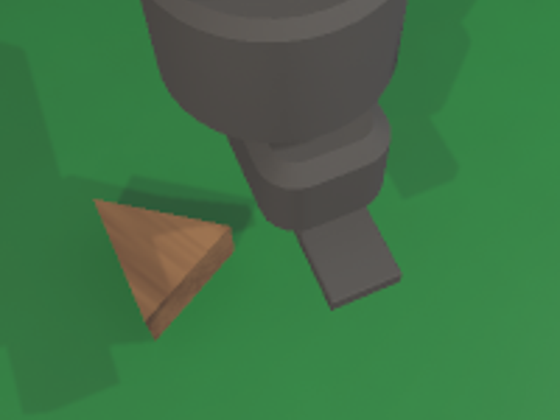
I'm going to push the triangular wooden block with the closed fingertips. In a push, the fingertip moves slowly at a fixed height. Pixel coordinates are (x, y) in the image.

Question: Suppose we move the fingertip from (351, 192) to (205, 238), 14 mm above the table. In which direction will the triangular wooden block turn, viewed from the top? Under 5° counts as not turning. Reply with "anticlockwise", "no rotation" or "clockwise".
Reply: no rotation
